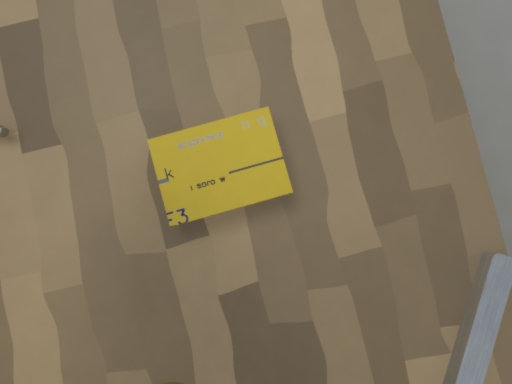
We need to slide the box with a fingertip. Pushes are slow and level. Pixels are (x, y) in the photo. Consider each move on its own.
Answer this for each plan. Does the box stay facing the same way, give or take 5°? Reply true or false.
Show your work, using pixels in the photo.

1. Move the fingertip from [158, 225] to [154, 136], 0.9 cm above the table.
Center of mass: [221, 167]
Looking along the push, its line passes 5.8 cm left of the center of mass.
Pushing on the left turns it clockwise.
Answer: false

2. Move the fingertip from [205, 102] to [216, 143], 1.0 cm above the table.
Center of mass: [221, 167]
Looking along the push, its line passes 0.2 cm left of the center of mass.
That leaves almost no lever to turn it.
Answer: true

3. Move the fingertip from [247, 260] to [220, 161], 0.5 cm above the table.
Center of mass: [221, 167]
The line of the push goes through the center of mass.
That leaves almost no lever to turn it.
Answer: true

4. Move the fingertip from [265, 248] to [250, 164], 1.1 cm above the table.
Center of mass: [221, 167]
Looking along the push, its line passes 2.6 cm right of the center of mass.
Pushing on the right turns it counterclockwise.
Answer: false

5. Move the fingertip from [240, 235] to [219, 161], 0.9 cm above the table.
Center of mass: [221, 167]
The line of the push goes through the center of mass.
That leaves almost no lever to turn it.
Answer: true

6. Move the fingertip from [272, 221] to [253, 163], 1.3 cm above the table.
Center of mass: [221, 167]
Looking along the push, its line passes 2.9 cm right of the center of mass.
Pushing on the right turns it counterclockwise.
Answer: false
